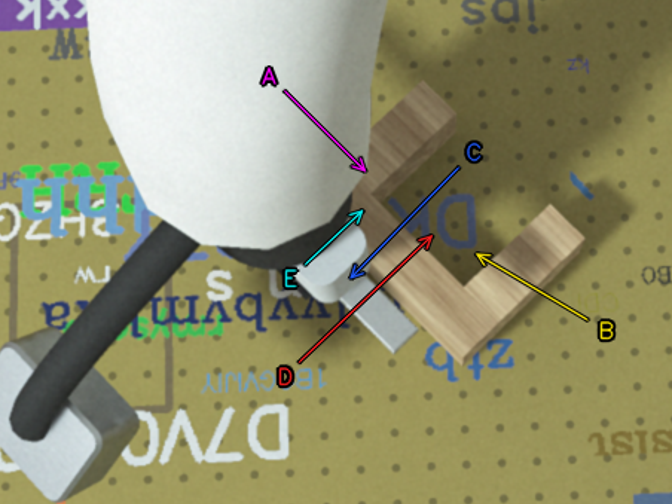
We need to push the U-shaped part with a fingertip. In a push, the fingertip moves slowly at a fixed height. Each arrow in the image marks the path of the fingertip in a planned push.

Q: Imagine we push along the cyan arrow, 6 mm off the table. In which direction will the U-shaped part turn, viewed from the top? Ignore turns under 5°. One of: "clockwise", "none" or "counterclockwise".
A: clockwise
